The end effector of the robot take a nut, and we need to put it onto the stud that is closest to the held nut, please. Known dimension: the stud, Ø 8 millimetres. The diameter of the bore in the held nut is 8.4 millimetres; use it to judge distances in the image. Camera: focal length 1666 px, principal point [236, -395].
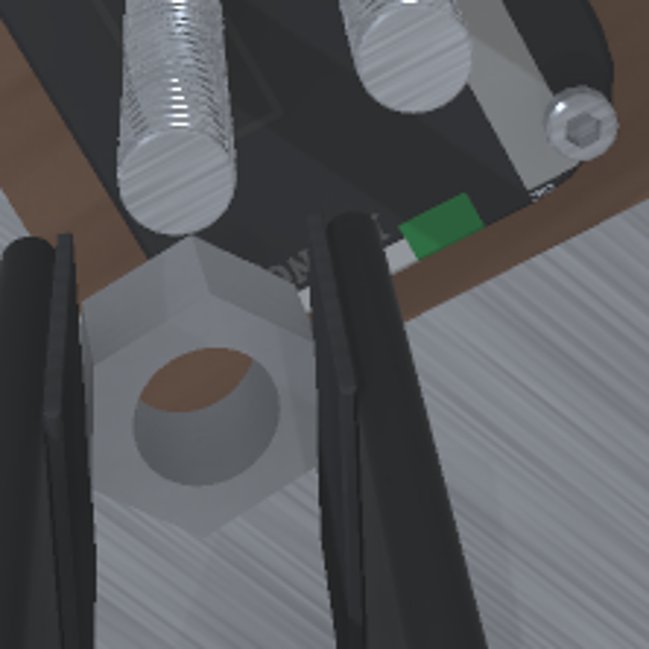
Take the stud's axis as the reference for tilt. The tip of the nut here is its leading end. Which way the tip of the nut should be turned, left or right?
It should be turned to the right.
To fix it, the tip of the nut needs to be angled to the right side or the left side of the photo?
It needs to be angled to the right side.
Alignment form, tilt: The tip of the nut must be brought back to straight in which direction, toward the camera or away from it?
The tip must be brought back 3° toward the camera.
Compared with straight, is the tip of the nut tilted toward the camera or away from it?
The tip is tilted 3° away from the camera.
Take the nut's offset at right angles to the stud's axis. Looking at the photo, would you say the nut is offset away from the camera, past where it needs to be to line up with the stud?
Yes
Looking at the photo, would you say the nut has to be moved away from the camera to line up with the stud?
No
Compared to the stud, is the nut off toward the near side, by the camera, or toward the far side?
Toward the far side, 4.5 mm.
